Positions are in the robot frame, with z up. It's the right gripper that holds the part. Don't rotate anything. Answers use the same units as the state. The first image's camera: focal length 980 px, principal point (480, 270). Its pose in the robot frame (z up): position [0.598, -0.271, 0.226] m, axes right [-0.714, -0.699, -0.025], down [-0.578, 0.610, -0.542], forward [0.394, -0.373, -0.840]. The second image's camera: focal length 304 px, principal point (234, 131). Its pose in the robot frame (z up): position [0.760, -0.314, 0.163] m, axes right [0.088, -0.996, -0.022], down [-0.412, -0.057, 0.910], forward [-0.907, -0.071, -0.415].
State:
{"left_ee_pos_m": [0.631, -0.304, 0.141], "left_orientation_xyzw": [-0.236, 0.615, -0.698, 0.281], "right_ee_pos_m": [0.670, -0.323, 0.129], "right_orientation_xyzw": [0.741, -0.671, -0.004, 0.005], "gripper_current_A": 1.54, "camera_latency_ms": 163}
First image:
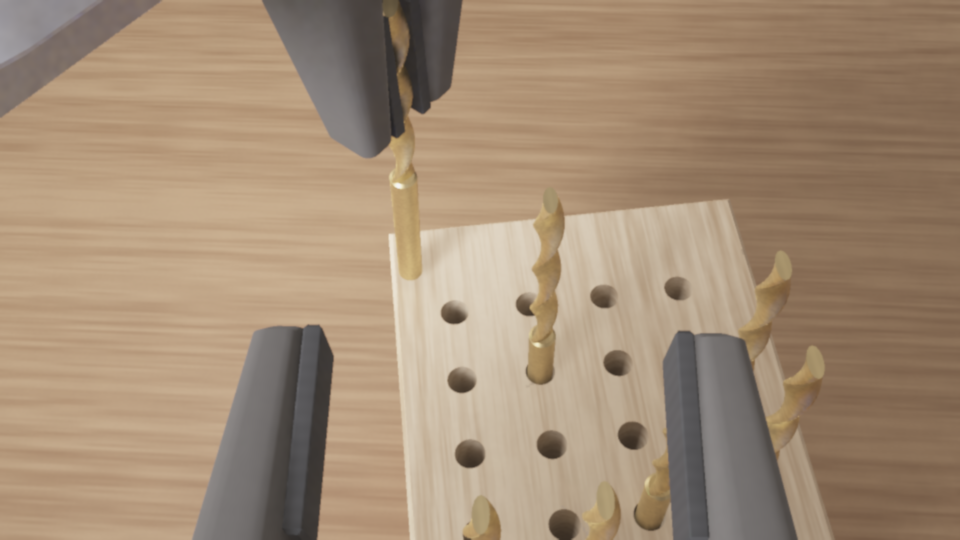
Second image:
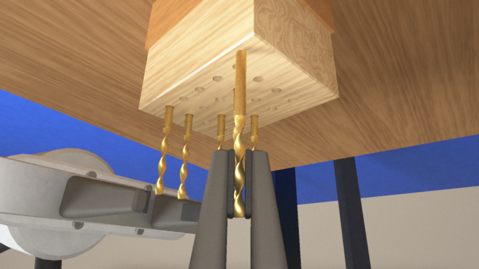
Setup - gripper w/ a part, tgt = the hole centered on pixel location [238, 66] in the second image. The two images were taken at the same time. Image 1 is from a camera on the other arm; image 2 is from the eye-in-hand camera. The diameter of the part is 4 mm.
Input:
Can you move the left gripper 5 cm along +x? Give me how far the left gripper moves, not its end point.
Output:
[0.050, 0.000, 0.000]

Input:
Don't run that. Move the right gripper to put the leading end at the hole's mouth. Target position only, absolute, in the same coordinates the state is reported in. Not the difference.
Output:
[0.660, -0.323, 0.128]

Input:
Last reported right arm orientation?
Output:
[0.741, -0.671, -0.004, 0.005]
